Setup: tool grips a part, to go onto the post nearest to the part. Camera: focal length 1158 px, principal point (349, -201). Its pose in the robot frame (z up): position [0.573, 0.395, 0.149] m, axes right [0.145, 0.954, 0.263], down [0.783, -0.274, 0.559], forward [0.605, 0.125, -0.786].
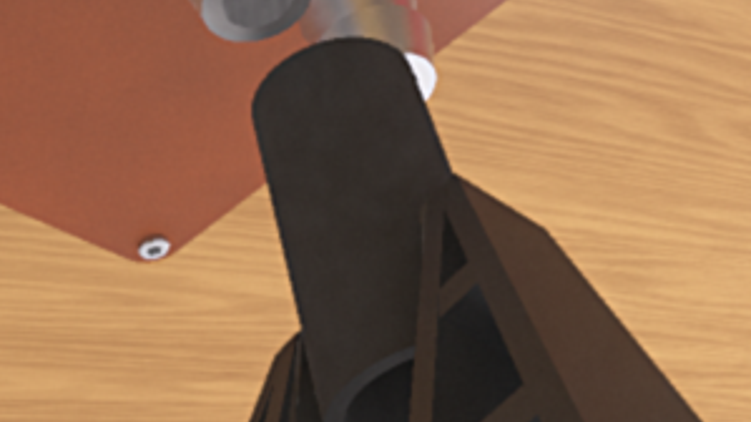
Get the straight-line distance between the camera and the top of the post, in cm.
15.0 cm
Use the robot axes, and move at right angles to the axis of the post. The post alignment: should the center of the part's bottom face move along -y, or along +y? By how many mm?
6.8 mm +y
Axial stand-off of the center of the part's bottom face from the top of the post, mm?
0.3 mm
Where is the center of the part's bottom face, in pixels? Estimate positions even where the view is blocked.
(333, 95)
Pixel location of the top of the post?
(387, 89)
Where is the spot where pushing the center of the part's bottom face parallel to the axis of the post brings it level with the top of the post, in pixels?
(332, 93)
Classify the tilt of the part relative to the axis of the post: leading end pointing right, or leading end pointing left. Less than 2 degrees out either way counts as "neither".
neither
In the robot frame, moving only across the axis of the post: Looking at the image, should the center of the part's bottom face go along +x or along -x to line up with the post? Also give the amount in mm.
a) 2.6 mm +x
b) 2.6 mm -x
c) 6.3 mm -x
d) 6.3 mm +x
a
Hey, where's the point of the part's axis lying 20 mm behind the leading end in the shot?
(376, 234)
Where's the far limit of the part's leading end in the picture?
(351, 143)
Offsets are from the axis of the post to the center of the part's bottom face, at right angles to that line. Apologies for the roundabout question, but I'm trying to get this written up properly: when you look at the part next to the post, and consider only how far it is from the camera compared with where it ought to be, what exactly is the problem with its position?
It's too close to the camera
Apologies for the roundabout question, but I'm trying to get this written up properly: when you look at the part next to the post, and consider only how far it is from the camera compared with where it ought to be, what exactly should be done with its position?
Move it farther from the camera
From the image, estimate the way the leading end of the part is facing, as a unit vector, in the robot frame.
[0.00, 0.02, -1.00]
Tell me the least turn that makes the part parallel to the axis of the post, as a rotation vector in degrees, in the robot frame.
[-1, 0, 0]
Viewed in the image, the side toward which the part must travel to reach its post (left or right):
Right
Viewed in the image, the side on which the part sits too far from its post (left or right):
Left
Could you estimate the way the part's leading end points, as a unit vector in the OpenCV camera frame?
[-0.25, -0.56, 0.79]
